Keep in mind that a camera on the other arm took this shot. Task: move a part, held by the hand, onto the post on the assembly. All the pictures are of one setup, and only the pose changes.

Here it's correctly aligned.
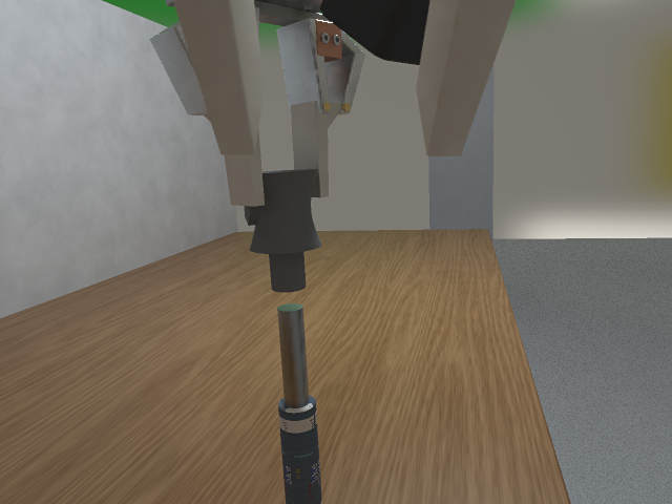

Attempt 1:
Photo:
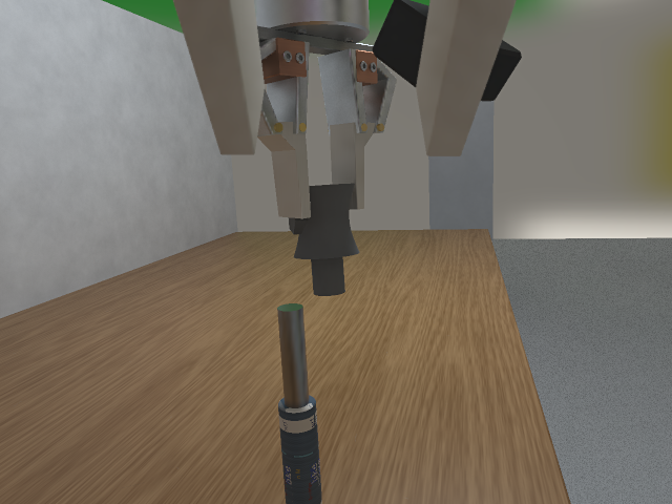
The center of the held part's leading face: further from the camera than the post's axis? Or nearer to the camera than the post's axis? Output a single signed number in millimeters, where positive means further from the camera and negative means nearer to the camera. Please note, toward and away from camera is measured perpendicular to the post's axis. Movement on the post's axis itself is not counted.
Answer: 20

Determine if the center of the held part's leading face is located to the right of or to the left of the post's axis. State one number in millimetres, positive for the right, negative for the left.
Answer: 22

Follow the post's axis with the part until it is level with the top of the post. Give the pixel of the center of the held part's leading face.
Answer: (329, 294)

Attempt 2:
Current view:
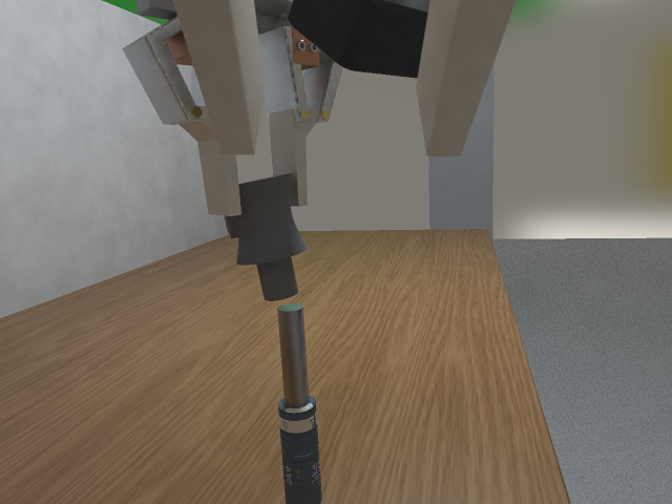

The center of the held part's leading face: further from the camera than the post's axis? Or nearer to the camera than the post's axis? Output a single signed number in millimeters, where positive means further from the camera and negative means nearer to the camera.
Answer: -2

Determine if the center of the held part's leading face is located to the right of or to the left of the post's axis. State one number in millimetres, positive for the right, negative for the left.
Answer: -4

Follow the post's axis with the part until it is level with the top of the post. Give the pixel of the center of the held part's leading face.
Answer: (282, 309)

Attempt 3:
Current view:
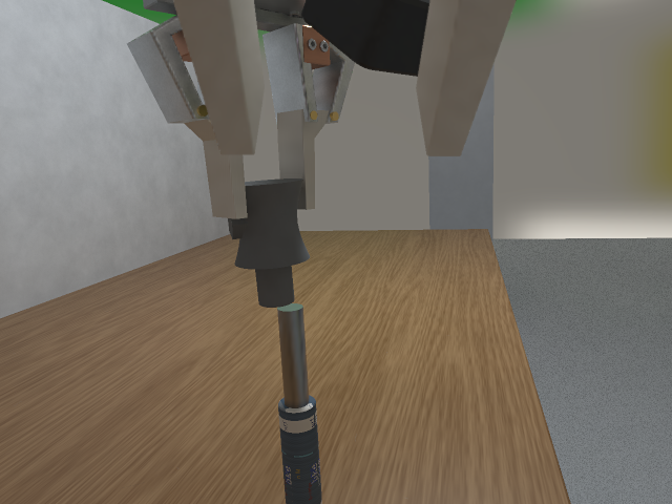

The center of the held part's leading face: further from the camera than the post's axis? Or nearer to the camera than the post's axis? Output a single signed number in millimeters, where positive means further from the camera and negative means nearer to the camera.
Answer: -9

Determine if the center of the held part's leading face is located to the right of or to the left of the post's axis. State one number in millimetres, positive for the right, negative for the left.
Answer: -7

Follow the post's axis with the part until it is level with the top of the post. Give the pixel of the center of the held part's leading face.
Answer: (277, 313)

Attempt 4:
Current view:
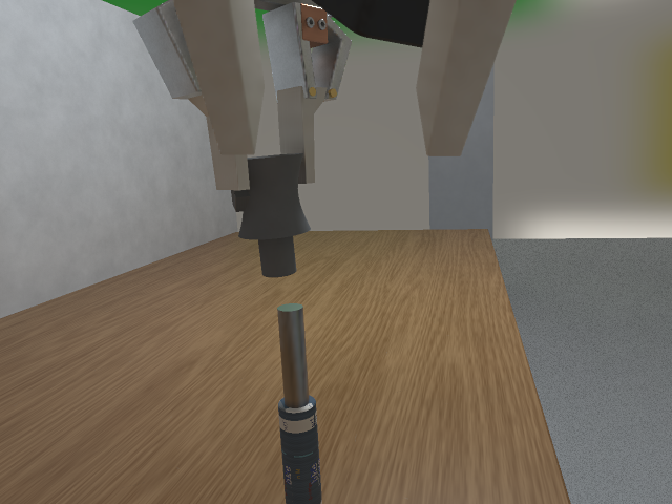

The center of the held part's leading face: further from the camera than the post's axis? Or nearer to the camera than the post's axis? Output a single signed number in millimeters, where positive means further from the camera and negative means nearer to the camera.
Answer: 3

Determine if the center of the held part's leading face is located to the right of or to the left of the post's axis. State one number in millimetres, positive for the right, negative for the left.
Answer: -4

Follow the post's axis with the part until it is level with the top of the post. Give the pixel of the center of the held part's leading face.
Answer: (282, 306)

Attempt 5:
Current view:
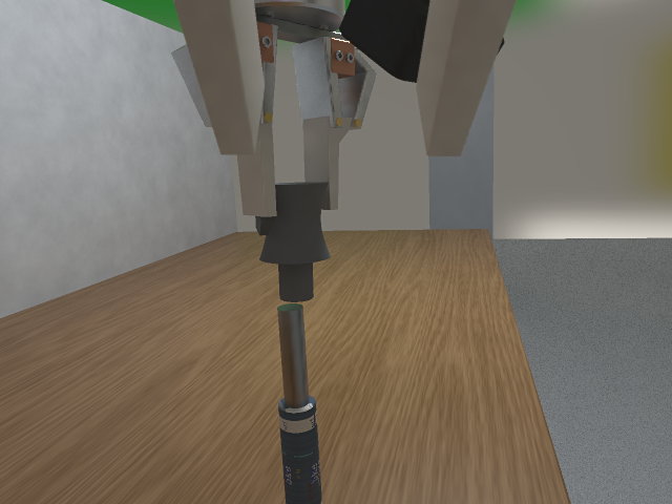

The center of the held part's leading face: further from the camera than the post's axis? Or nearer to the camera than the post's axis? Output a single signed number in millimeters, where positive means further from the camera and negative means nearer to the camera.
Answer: 3

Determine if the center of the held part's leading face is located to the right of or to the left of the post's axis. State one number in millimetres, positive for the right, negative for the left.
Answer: 4

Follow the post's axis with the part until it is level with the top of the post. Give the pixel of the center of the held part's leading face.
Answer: (297, 305)

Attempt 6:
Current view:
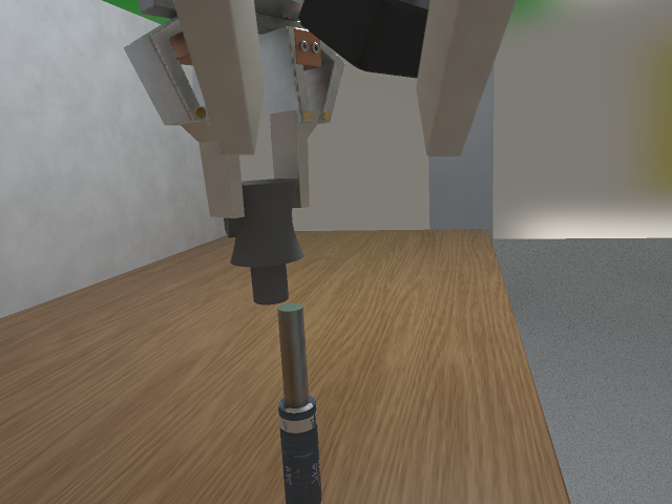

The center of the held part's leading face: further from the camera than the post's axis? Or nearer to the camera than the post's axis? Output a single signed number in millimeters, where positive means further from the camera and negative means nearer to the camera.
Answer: -4

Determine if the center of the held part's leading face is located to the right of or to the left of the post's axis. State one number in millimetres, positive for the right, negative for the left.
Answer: -10

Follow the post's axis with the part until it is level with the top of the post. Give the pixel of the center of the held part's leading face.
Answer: (272, 311)

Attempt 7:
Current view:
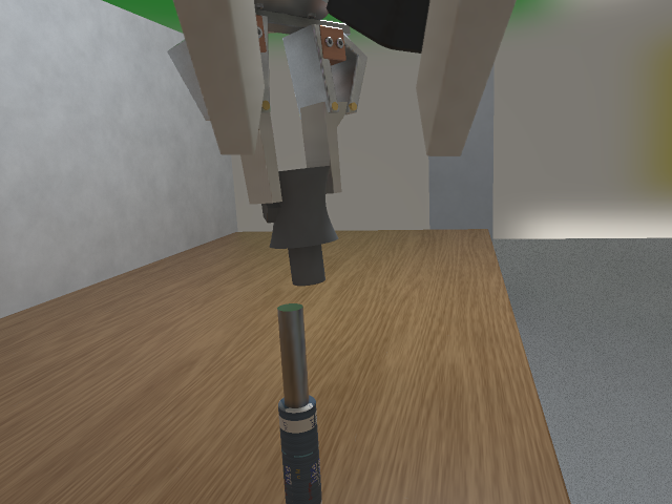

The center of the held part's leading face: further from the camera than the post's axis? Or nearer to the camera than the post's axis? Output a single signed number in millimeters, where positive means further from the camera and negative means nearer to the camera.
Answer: 9

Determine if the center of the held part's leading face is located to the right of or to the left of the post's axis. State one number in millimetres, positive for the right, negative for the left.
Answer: 11

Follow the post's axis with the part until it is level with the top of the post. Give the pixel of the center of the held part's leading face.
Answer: (310, 301)
